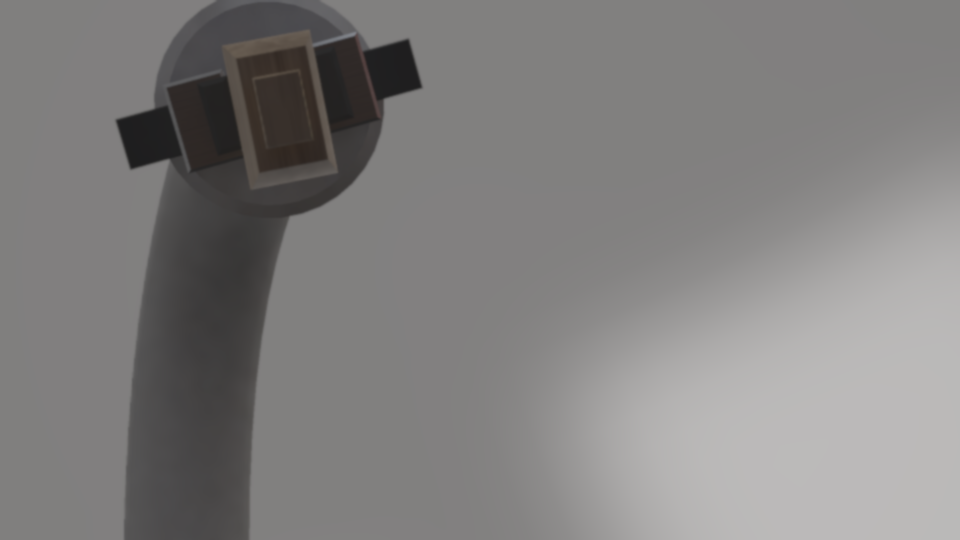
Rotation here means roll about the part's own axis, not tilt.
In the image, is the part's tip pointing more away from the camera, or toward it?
toward
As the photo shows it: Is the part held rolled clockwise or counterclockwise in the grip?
clockwise
